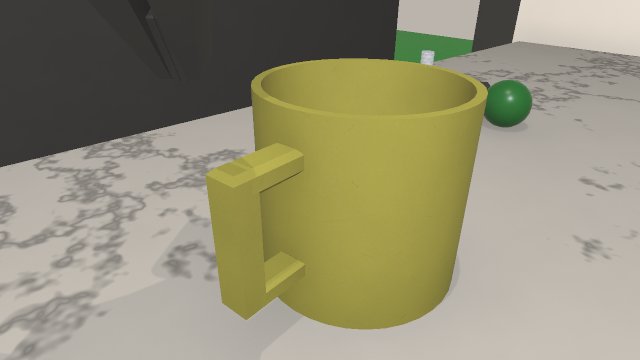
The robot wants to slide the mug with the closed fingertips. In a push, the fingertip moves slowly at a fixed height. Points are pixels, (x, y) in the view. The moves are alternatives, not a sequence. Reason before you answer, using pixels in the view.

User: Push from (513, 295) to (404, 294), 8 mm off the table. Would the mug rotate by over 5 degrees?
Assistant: Center of mass: (351, 199)
Looking along the push, its line passes 28 mm left of the center of mass.
Pushing on the left turns it clockwise.
Answer: Yes

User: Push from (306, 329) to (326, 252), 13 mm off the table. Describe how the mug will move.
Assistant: Center of mass: (351, 199)
Looking along the push, its line passes 9 mm left of the center of mass.
Pushing on the left turns it clockwise.
Answer: It slides, and turns clockwise by about 5° (seen from above).
